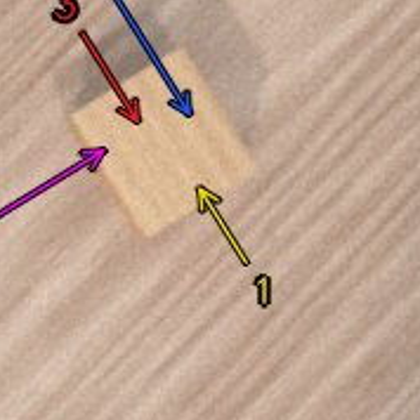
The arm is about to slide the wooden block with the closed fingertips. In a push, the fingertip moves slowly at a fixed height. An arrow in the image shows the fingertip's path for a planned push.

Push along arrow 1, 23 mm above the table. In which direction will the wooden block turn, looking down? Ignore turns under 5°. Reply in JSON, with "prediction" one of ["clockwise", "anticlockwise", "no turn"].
{"prediction": "no turn"}
